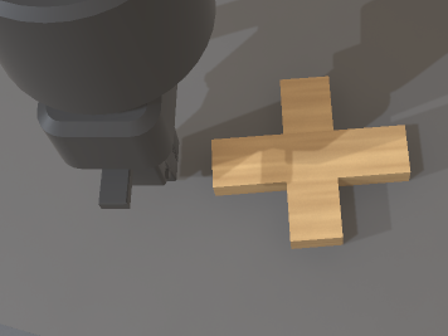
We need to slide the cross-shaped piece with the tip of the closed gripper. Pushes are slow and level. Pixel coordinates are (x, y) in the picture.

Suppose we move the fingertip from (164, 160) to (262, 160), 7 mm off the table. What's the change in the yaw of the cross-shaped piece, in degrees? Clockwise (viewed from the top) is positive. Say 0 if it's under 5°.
0
